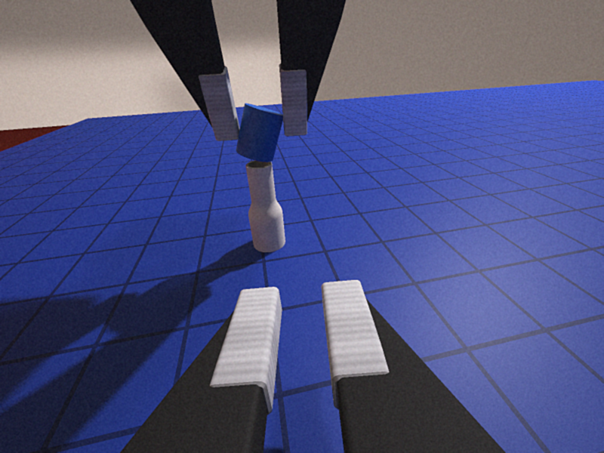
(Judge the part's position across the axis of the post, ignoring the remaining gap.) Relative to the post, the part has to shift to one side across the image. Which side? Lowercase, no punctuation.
right

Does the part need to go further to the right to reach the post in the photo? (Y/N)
Y

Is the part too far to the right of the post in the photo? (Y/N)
N

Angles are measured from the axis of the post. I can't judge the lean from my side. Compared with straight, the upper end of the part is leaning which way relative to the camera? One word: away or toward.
away

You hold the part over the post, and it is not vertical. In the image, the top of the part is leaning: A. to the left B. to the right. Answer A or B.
B
